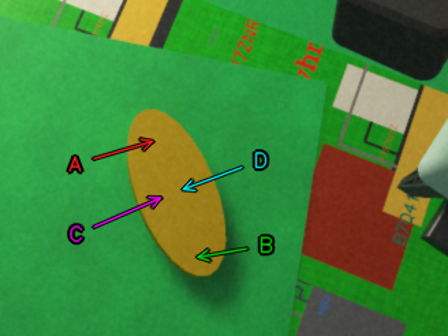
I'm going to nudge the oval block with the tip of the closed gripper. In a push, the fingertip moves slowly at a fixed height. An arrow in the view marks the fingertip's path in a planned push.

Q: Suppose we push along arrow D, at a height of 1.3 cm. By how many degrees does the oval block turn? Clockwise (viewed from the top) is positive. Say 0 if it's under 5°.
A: 0
